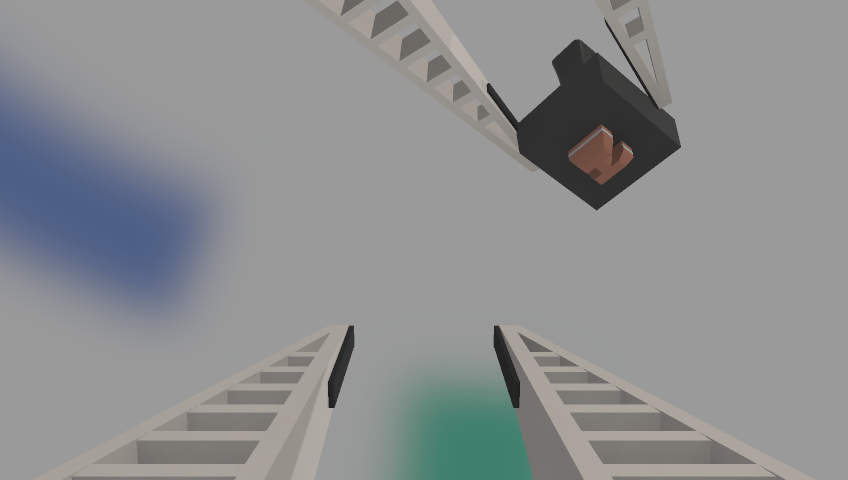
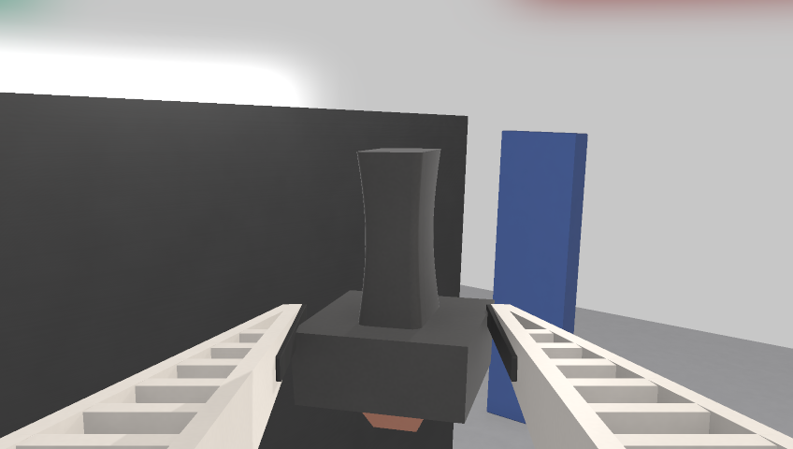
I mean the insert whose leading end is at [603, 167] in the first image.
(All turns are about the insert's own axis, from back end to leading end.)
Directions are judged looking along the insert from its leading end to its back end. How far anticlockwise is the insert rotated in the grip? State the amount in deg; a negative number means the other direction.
15.3
